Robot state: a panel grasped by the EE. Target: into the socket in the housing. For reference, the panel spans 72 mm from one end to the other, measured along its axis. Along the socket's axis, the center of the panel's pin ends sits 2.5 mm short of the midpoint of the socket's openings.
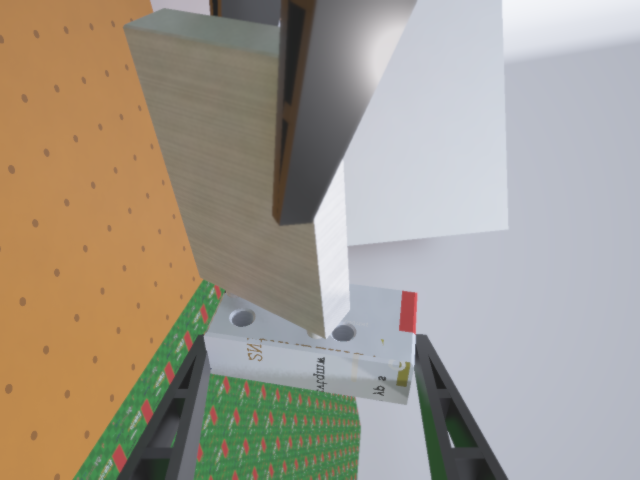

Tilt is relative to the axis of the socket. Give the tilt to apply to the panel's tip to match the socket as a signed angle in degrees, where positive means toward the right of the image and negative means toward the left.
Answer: -5°

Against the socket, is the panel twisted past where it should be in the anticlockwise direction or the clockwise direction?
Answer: clockwise

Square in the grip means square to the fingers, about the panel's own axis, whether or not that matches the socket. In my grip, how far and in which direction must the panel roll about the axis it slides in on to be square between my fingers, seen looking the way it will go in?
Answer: 31° clockwise

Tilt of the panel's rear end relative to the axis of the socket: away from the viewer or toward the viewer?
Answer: toward

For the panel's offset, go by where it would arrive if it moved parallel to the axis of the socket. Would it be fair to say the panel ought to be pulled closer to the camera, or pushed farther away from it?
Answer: pulled
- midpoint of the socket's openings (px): (291, 324)
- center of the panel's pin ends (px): (274, 311)
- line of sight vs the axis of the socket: 43 degrees
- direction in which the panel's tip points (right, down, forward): [0.08, 0.75, 0.66]
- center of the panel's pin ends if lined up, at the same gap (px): (291, 317)
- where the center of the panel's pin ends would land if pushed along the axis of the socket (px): (275, 318)
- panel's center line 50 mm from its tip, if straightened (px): (264, 136)
